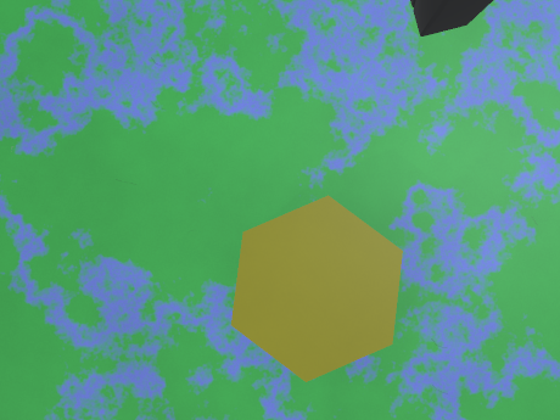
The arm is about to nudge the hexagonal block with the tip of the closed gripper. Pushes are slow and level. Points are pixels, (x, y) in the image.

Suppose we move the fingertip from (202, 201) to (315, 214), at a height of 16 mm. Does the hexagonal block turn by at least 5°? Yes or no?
Yes
